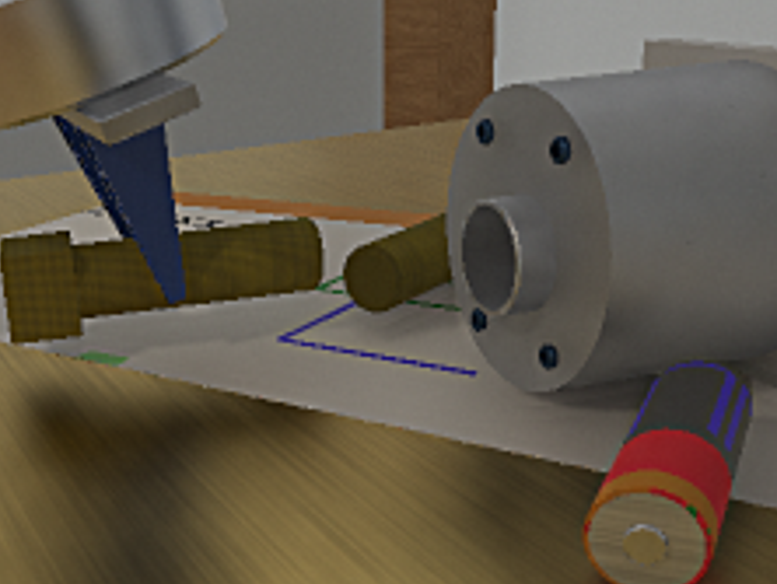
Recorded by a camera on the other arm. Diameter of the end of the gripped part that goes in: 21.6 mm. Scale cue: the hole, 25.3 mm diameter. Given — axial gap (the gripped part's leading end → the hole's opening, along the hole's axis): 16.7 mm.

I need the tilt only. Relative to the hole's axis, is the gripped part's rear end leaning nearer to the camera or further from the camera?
further
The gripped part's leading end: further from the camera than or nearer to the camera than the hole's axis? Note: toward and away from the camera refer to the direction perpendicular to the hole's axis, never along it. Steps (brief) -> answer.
Tip at x=316, y=252, hole at x=487, y=258
Gap along the axis ≈ 16.7 mm
Pushed straight in, it lands at x=369, y=245
Its miss has a component of 114.7 px further from the camera
Scale that way ≈ 1.67 px/mm
Offset = 114.7 / 1.67 = 68.7 mm
=> further
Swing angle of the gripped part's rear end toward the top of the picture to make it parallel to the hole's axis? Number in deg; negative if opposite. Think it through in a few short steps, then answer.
Tip at x=316, y=252
50 mm back along its center line: x=147, y=273
If it were straight, that would be at x=151, y=275
The difference has a component of 2.9 px toward the top of the picture
At about 3.5 px/mm, that's 2.9 / 3.5 = 0.8 mm
Its rear end leans asin(0.8 / 50) = 1° that way, so its tip points toward the bottom of the picture
=> -1
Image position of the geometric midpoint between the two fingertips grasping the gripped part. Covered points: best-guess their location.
x=166, y=289
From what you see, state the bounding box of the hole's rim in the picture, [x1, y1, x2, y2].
[462, 205, 515, 310]
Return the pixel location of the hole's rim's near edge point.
x=515, y=255
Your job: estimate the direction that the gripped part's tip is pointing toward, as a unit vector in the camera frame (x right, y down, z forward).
[0.99, -0.13, 0.05]
